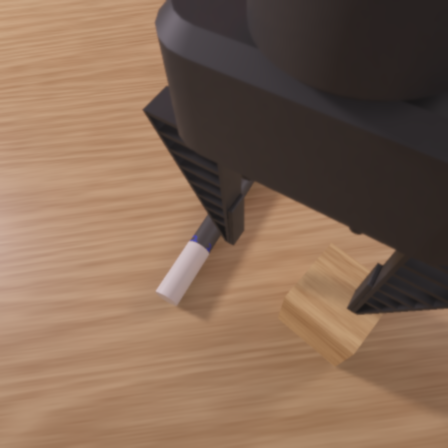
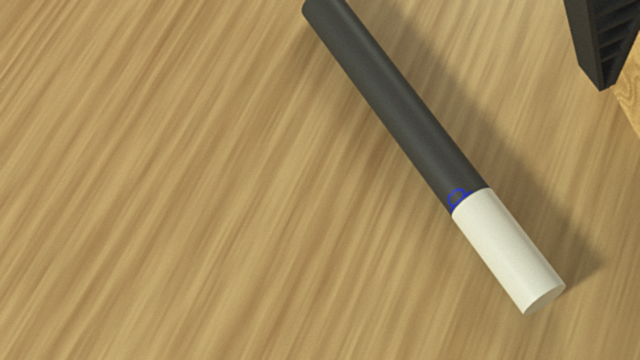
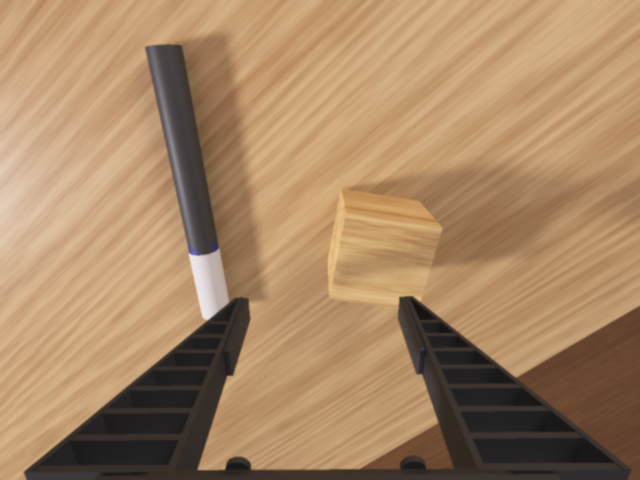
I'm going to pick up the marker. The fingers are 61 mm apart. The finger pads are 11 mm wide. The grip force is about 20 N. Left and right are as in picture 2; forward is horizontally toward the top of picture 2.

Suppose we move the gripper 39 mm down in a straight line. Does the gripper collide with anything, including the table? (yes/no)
yes
